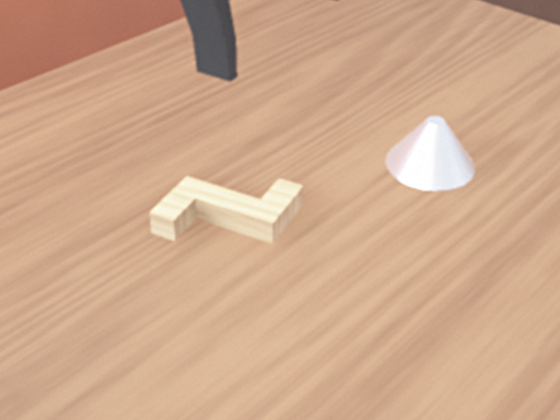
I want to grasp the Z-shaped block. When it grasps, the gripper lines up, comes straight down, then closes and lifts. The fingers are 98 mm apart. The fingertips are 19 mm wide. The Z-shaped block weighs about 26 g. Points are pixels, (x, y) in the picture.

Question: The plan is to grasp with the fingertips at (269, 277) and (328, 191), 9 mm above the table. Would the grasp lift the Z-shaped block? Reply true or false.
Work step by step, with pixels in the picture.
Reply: Way in: clear.
Between the pads: nothing. They close 5 mm to the side of it.
Answer: false
